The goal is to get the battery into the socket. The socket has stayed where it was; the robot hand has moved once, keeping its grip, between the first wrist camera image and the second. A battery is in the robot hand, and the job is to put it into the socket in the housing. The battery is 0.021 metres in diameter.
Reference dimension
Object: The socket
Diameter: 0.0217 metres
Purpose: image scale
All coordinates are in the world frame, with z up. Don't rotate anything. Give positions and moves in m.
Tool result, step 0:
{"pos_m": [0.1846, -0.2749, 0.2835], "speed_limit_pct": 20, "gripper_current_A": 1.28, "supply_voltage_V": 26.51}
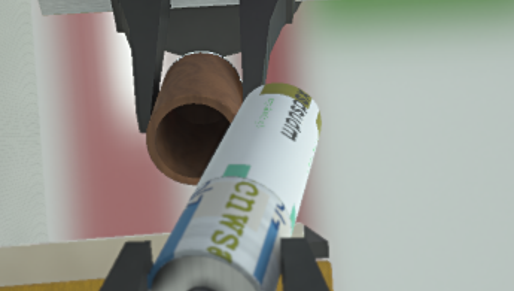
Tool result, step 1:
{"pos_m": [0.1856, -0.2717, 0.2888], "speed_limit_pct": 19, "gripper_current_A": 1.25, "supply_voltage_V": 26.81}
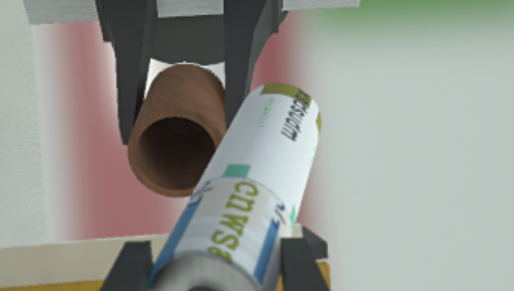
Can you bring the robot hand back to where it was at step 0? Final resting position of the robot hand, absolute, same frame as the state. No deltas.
[0.1846, -0.2749, 0.2835]
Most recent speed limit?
19%
